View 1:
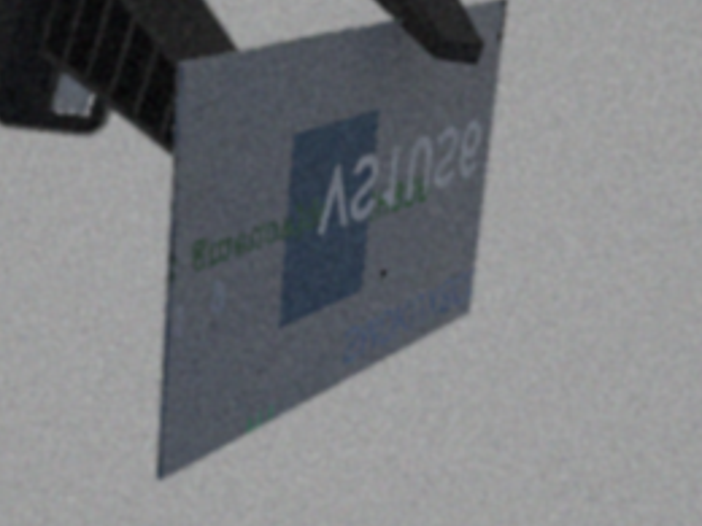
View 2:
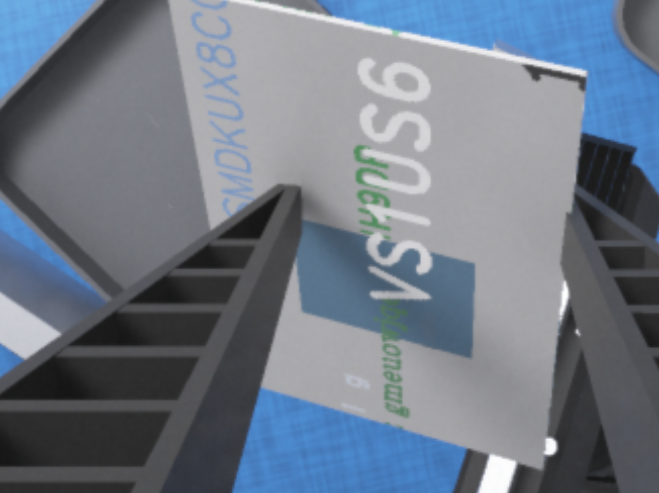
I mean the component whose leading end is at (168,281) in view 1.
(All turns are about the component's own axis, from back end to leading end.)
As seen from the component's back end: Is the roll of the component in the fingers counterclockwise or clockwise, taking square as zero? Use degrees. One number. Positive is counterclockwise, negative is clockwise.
-18
